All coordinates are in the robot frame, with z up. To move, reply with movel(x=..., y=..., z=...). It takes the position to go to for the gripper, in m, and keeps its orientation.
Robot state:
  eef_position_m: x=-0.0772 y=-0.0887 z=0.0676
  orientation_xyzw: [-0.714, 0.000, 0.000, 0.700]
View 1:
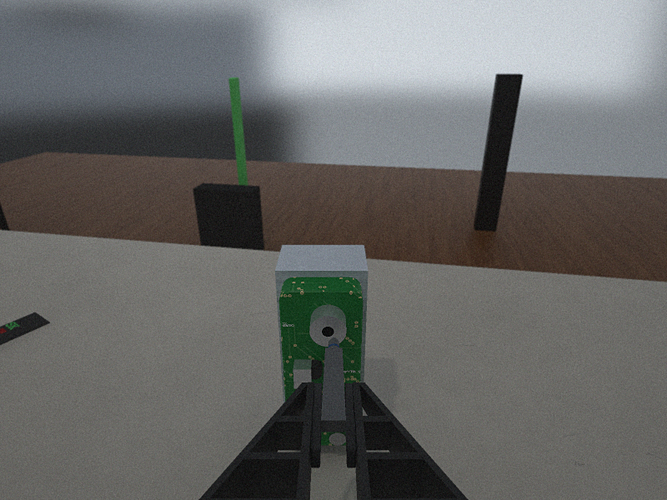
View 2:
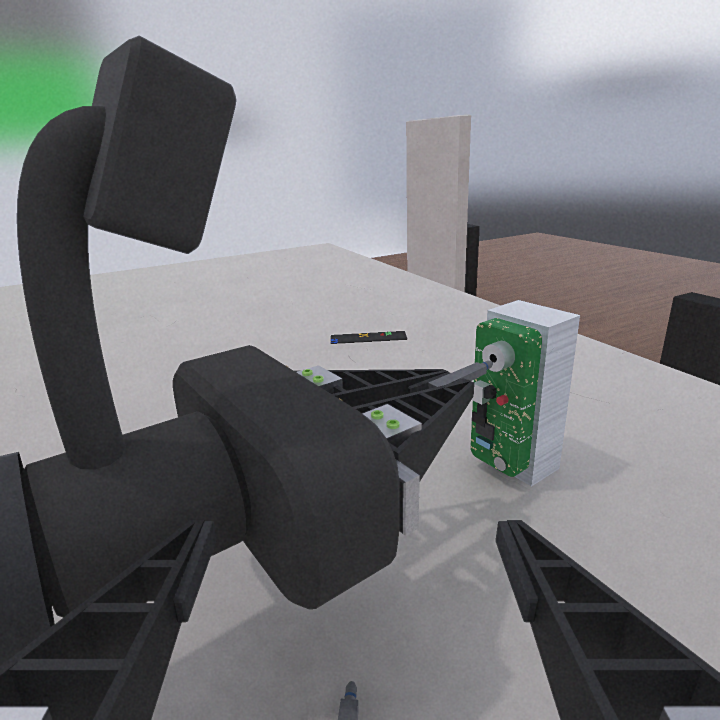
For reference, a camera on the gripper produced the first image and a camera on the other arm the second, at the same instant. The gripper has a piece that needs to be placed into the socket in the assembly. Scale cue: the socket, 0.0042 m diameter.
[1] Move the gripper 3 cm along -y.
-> movel(x=-0.0772, y=-0.1187, z=0.0676)
